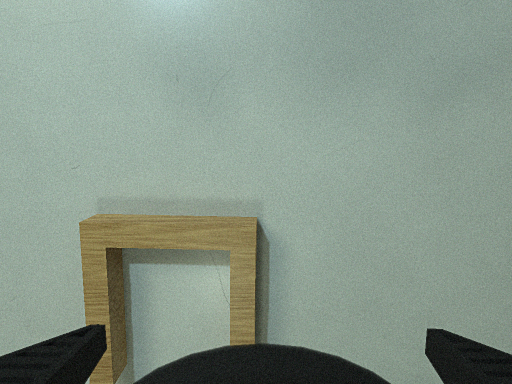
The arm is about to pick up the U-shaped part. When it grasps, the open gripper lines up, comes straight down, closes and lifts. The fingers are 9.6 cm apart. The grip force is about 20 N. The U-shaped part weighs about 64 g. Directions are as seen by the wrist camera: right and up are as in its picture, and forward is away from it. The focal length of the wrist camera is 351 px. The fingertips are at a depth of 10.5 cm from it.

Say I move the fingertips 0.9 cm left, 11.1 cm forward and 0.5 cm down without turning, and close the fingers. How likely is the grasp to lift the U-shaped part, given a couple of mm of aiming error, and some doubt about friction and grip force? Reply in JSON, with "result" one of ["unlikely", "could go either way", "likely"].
{"result": "could go either way"}

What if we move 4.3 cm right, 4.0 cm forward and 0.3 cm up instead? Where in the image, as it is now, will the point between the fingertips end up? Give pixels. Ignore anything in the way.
(366, 291)
